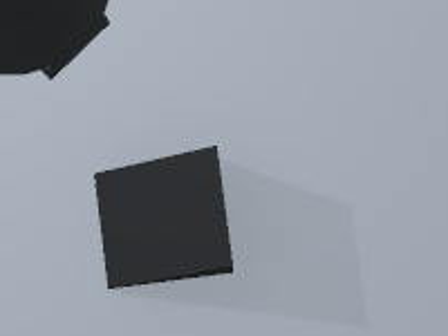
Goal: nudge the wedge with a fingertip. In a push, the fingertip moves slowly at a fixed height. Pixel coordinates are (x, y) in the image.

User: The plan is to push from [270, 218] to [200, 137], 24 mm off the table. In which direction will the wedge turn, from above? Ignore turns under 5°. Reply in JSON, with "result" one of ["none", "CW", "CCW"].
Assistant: {"result": "CCW"}
